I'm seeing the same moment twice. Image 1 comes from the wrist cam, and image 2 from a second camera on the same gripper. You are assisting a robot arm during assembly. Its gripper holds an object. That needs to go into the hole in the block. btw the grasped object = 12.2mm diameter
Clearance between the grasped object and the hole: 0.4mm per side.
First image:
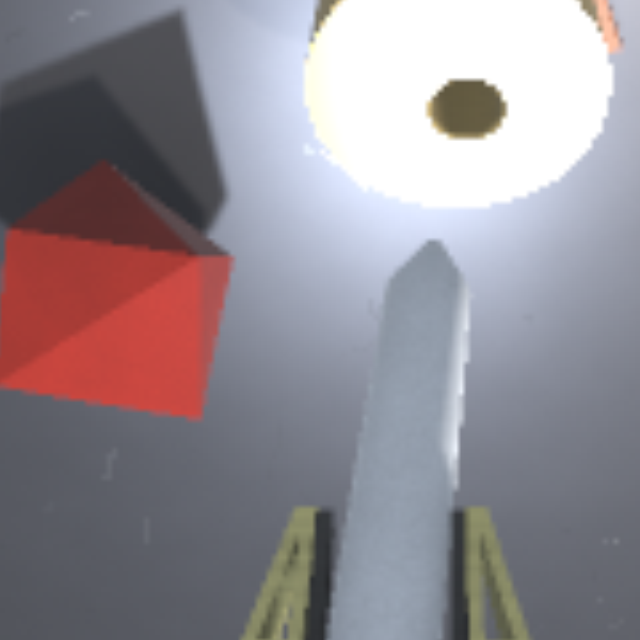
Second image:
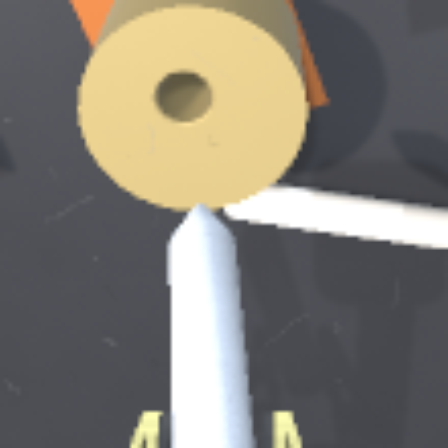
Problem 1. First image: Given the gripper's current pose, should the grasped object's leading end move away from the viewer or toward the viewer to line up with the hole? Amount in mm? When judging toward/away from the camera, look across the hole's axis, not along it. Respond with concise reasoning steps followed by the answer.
The first image: tip at (433, 247), hole at (467, 110)
The second image: tip at (200, 210), hole at (184, 98)
Let g be the gap along the axis, d the offset away from the first image's camera, and s the offset to the right in the first image
s ≈ -5.7 mm
In the first image it looks 20.4 mm out along the axis: 0.59 g + 0.81 d + 0.02 s = 20.4
In the second image it looks 21.0 mm out along the axis: 0.45 g - 0.88 d + 0.17 s = 21.0
Solving: g = 40.6 mm, d = -4.2 mm
Final answer: 4.2 mm away
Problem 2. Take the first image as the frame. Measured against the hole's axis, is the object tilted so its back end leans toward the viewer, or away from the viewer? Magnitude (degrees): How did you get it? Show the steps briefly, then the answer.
Tip at (433, 247)
50 mm back along its center line: (401, 505)
If it were straight, that would be at (433, 527)
The difference has a component of 20.0 px toward the viewer
At about 4.71 px/mm, that's 20.0 / 4.71 = 4.2 mm
Its back end leans asin(4.2 / 50) = 5° that way, so its tip points away from the viewer
Final answer: 5° toward
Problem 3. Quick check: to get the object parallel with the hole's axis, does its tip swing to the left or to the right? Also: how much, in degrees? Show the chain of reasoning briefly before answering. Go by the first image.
Tip at (433, 247)
50 mm back along its center line: (401, 505)
If it were straight, that would be at (433, 527)
The difference has a component of 30.7 px to the left
At about 8.38 px/mm, that's 30.7 / 8.38 = 3.7 mm
Its back end leans asin(3.7 / 50) = 4° that way, so its tip points to the right
Final answer: 4° left
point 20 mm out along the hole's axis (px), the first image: (469, 181)
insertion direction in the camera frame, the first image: [0.00, -0.64, 0.76]
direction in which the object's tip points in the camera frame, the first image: [0.07, -0.58, 0.81]
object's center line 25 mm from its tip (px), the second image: (205, 298)
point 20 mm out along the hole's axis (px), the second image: (177, 140)
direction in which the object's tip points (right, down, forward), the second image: [-0.08, -0.58, 0.81]
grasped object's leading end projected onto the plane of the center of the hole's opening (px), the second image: (209, 114)
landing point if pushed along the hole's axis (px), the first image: (434, 90)
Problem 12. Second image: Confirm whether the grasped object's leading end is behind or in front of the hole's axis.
behind
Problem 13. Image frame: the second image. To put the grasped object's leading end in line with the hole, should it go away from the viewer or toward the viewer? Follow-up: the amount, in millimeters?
3.4 mm toward
